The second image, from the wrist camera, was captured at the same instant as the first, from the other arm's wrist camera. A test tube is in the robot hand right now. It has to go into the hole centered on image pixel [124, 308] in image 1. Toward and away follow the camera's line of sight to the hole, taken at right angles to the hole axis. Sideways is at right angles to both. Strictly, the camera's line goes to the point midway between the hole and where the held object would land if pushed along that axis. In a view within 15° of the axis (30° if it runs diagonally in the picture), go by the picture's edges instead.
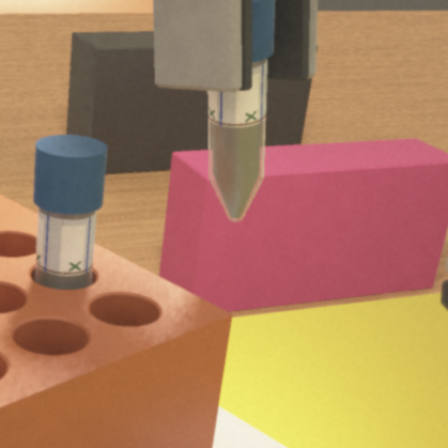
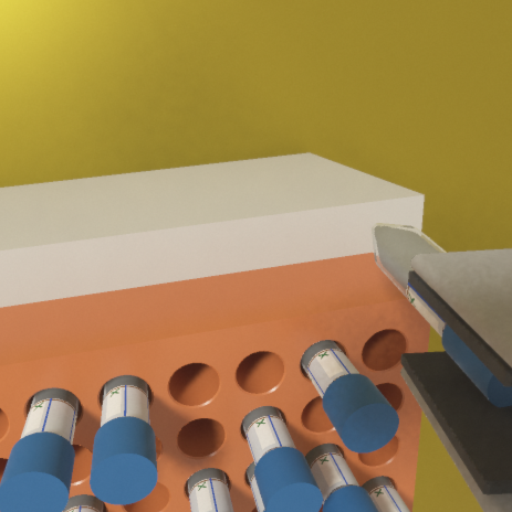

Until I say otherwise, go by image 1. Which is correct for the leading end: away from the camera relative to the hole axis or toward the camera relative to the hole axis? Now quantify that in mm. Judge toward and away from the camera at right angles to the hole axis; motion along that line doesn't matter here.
Away, 37 mm
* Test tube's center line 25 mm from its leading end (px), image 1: [236, 115]
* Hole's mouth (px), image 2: [385, 351]
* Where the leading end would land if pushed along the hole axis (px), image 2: [363, 220]
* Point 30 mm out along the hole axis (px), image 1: [137, 165]
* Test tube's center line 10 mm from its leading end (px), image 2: [397, 247]
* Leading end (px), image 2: [377, 228]
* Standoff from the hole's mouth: 7 mm
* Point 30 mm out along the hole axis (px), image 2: [448, 417]
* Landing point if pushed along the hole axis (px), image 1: [231, 248]
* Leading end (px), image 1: [235, 218]

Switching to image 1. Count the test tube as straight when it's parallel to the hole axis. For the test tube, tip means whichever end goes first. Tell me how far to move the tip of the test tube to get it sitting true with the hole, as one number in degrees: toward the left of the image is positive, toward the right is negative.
7.0°

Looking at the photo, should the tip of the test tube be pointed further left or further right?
It should be pointed further left.
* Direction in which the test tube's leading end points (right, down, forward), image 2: [-0.19, -0.51, 0.84]

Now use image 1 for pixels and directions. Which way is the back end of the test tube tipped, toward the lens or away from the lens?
Toward the lens

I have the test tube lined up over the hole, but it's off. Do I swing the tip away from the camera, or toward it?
Toward the camera.
